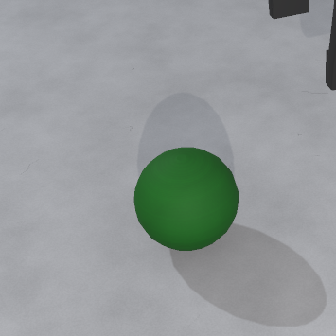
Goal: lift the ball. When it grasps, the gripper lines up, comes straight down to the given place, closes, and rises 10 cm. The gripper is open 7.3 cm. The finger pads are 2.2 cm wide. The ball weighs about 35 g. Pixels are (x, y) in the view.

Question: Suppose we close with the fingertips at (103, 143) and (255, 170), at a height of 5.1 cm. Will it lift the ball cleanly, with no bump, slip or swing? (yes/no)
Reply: no
